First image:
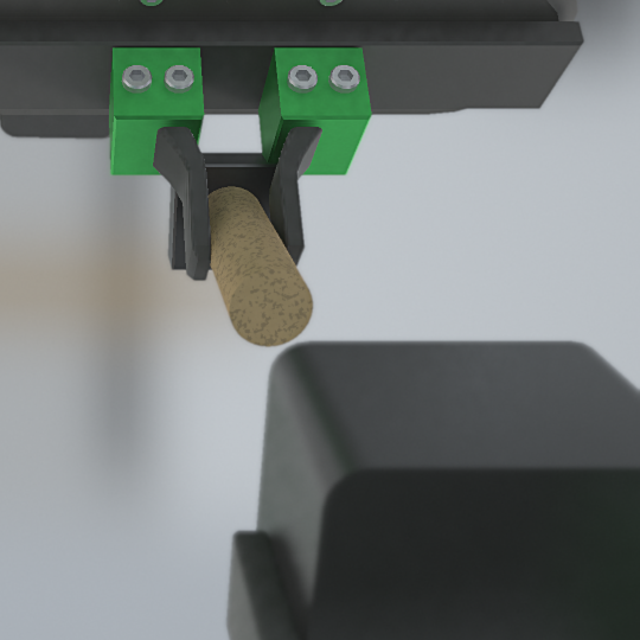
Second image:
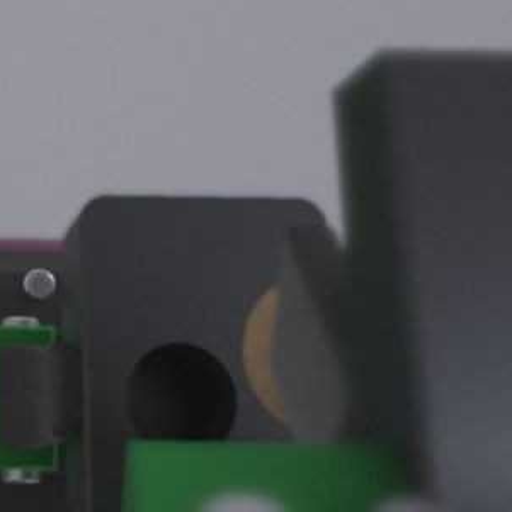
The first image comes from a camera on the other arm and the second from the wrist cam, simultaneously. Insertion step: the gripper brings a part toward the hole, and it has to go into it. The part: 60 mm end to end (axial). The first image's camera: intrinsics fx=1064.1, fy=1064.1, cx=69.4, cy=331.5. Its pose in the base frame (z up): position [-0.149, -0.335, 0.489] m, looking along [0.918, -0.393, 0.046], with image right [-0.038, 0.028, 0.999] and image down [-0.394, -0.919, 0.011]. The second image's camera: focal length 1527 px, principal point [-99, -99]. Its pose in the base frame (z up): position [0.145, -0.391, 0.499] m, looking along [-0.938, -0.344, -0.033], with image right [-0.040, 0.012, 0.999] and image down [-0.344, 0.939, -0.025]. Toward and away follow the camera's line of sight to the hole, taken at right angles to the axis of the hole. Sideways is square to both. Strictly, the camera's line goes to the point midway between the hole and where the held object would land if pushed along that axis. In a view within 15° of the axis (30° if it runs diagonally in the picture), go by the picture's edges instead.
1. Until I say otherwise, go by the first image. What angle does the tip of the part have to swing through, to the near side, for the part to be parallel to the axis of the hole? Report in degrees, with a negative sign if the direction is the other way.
0
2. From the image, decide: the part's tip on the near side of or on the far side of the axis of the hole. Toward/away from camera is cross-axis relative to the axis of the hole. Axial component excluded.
Far side
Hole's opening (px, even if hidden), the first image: [371, 530]
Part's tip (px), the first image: [271, 308]
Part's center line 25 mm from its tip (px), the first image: [247, 257]
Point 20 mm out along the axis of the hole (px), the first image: [328, 437]
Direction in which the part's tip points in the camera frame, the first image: [0.00, 0.39, -0.92]
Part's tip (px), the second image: [323, 354]
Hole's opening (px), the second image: [181, 399]
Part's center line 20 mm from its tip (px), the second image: [393, 336]
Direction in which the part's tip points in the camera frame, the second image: [0.00, 0.34, 0.94]
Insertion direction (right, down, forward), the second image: [0.00, 0.34, 0.94]
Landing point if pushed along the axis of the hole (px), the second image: [189, 388]
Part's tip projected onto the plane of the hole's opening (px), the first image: [379, 541]
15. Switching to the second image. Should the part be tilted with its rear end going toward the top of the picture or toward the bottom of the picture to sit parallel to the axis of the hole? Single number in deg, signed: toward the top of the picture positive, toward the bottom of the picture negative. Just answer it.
0
